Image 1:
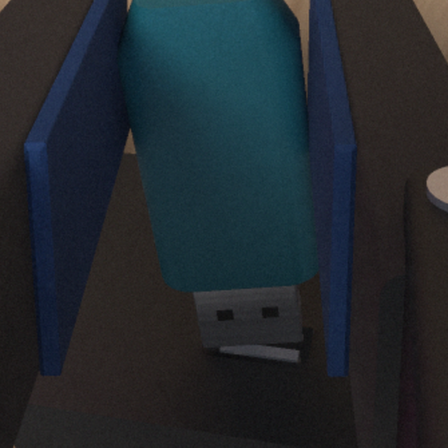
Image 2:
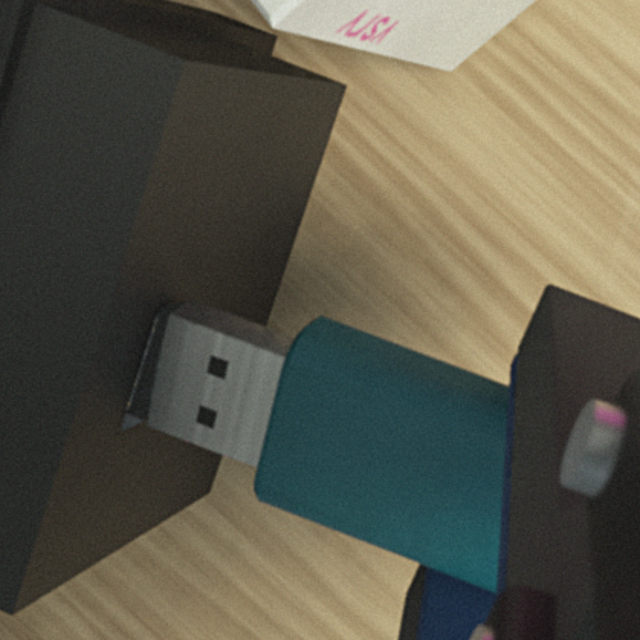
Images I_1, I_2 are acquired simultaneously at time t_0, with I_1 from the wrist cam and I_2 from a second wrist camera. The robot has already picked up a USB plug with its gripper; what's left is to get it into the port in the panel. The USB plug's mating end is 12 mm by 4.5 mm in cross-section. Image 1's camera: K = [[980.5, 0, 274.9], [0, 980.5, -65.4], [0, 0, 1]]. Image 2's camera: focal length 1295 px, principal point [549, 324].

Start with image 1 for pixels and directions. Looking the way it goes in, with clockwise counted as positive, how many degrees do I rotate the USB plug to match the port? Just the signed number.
+12

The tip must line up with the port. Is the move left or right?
right

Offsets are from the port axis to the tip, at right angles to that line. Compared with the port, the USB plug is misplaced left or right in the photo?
Left

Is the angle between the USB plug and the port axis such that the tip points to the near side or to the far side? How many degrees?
near side, 2°

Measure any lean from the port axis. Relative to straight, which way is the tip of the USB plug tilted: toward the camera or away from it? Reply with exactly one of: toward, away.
toward
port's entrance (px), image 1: [260, 339]
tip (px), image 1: [253, 330]
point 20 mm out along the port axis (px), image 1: [245, 224]
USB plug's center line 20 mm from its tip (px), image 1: [234, 209]
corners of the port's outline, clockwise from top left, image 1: [216, 315], [314, 328], [307, 364], [205, 350]
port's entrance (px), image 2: [151, 365]
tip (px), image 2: [166, 361]
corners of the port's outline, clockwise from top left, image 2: [159, 307], [183, 301], [144, 420], [119, 431]
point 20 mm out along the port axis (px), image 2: [345, 447]
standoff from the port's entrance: 1.2 mm
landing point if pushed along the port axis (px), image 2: [155, 356]
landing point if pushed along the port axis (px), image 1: [253, 336]

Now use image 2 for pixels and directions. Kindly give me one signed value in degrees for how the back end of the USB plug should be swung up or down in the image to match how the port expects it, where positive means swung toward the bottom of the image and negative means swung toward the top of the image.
+2°

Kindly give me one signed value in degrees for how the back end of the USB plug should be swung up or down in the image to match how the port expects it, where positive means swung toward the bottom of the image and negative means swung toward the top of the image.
+2°
